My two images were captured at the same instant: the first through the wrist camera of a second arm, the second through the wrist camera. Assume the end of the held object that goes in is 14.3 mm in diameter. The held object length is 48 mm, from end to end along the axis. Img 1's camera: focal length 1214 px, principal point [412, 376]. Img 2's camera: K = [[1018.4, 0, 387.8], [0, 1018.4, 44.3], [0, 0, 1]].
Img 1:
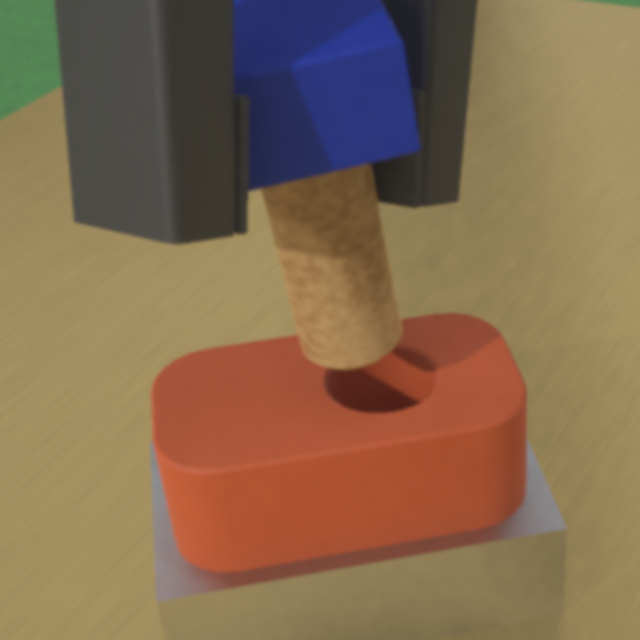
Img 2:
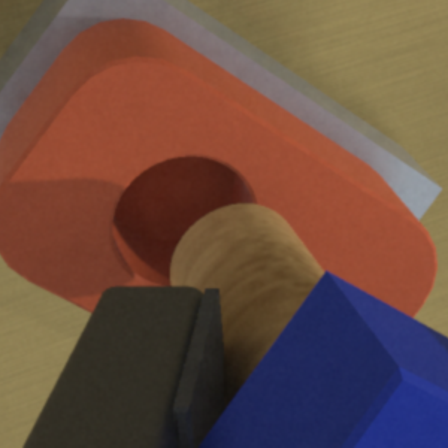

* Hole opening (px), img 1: [382, 376]
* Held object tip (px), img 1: [353, 345]
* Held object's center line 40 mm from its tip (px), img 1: [294, 84]
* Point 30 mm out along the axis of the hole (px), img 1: [367, 192]
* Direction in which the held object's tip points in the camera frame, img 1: [0.15, 0.77, 0.63]
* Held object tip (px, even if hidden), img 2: [230, 256]
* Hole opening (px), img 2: [185, 223]
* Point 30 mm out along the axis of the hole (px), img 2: [232, 362]
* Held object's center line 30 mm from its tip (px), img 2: [328, 419]
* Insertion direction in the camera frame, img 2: [-0.32, -0.25, 0.91]
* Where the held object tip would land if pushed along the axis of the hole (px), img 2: [219, 228]
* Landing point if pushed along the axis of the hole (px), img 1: [357, 386]

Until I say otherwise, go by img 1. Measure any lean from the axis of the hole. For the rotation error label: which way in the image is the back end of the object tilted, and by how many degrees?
Left, 6°

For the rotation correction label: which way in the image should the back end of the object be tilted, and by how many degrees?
Right, 6°

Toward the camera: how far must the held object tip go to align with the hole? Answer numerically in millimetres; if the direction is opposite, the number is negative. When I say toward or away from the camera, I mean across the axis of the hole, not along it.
-1.9

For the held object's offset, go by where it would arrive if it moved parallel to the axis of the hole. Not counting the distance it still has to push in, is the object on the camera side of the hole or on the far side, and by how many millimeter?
On the camera side, 1.9 mm.

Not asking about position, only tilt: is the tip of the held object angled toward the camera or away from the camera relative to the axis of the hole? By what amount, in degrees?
Away, 2°

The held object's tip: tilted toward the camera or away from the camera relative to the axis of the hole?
Away

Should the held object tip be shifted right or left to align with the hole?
Right

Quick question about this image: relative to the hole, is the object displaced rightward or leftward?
It's displaced leftward.

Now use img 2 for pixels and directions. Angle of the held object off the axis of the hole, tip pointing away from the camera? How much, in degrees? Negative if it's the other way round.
-4
